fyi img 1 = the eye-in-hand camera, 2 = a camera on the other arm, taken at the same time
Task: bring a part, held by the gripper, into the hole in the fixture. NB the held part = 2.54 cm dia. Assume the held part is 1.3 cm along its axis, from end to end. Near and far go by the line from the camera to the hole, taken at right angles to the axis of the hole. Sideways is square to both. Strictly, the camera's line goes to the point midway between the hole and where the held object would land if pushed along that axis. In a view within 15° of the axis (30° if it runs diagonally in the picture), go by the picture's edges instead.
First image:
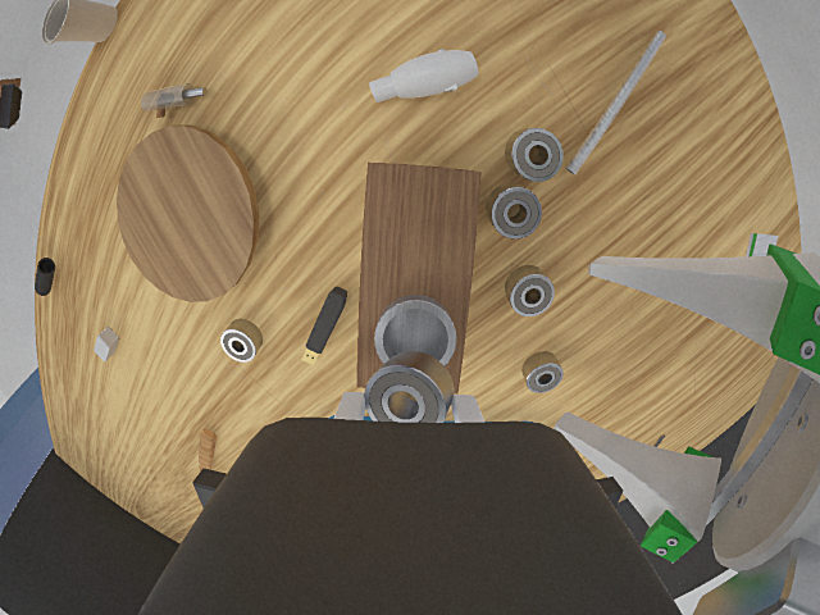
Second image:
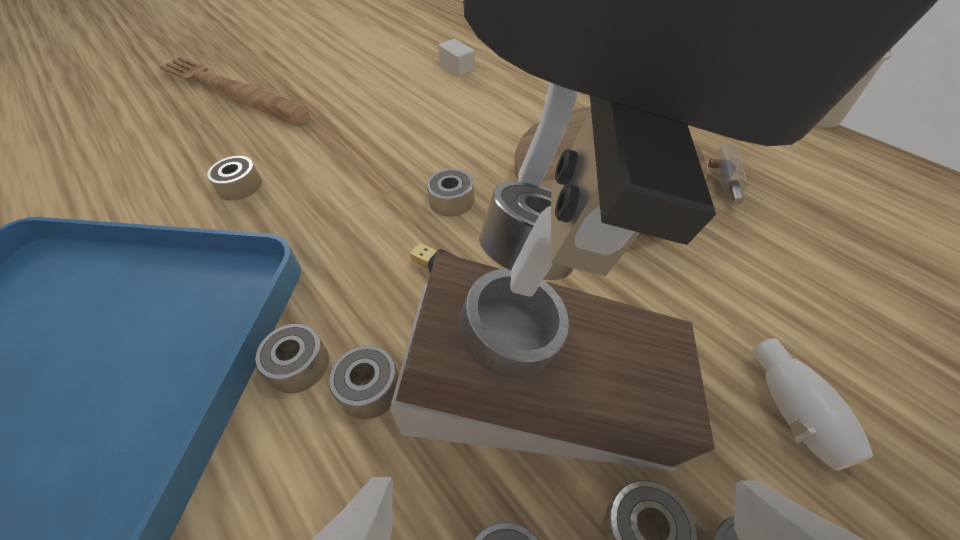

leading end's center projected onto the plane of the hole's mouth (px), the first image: [414, 357]
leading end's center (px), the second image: [526, 249]
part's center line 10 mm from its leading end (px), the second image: [540, 215]

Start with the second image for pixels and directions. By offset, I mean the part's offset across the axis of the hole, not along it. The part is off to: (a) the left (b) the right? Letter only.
a

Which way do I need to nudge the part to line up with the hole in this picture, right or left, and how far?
Right, 7 mm
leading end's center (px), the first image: [415, 387]
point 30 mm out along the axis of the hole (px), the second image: [556, 250]
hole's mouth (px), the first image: [415, 340]
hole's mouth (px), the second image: [519, 311]
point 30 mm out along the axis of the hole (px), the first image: [417, 371]
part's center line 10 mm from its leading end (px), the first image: [405, 401]
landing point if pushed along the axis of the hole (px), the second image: [497, 305]

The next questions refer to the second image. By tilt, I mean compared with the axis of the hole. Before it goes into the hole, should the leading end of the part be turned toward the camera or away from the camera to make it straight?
away

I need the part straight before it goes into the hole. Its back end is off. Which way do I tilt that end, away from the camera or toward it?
Toward the camera.
